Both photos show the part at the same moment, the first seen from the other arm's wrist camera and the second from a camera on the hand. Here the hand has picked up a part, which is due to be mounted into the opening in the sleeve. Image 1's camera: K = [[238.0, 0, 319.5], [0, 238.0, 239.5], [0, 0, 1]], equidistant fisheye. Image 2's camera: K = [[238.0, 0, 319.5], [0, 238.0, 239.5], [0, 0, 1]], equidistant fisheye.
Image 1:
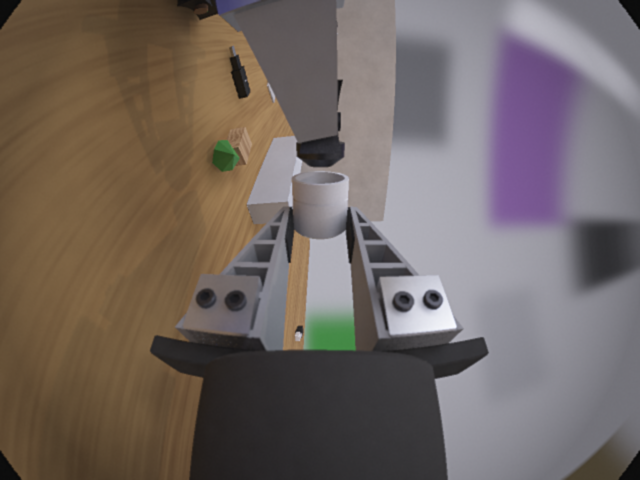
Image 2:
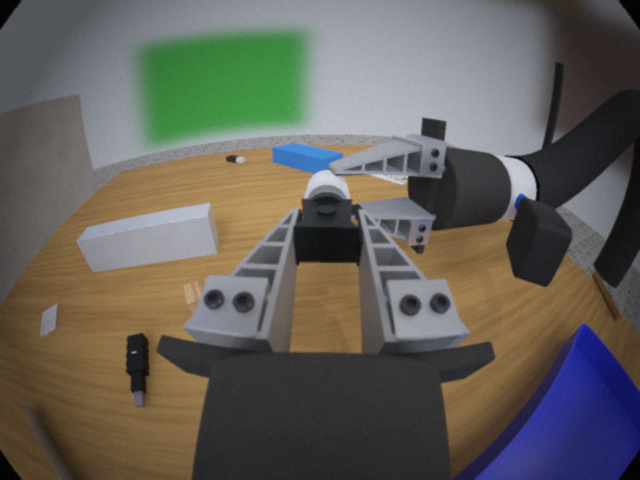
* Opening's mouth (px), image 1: (320,177)
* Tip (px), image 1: (320,165)
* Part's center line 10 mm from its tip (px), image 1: (320,141)
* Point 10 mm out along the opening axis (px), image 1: (320,154)
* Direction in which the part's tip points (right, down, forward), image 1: [-0.01, 0.87, 0.49]
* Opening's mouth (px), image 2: (327,204)
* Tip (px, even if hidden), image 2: (326,208)
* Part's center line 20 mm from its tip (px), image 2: (326,227)
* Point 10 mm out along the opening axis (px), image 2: (326,212)
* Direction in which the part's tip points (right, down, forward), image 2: [0.04, -0.51, 0.86]
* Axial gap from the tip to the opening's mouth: 5.2 mm
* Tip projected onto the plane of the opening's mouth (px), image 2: (327,204)
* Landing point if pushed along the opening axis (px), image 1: (320,177)
